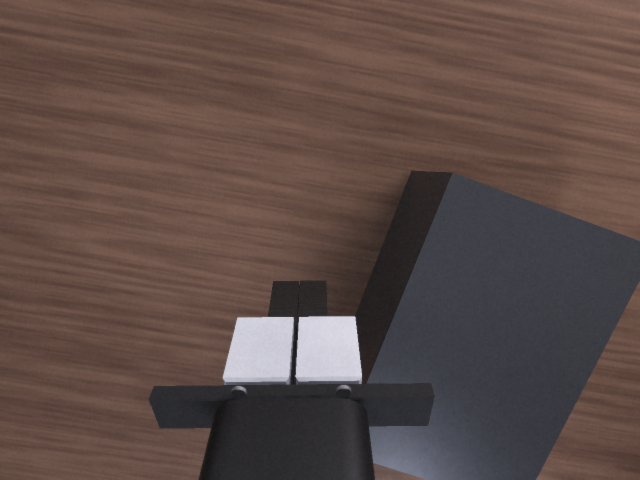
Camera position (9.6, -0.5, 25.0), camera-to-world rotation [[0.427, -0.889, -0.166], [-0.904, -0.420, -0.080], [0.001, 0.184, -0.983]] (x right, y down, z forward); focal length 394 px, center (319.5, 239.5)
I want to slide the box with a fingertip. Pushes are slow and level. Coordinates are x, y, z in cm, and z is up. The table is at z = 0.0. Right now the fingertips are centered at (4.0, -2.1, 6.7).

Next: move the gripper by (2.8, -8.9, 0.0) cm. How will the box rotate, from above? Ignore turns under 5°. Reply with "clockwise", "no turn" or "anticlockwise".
clockwise

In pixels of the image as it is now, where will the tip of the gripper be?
(490, 312)

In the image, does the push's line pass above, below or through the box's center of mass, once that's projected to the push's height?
Above it

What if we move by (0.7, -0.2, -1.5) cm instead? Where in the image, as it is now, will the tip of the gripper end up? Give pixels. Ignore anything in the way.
(310, 268)

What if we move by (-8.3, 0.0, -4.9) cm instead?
(249, 377)
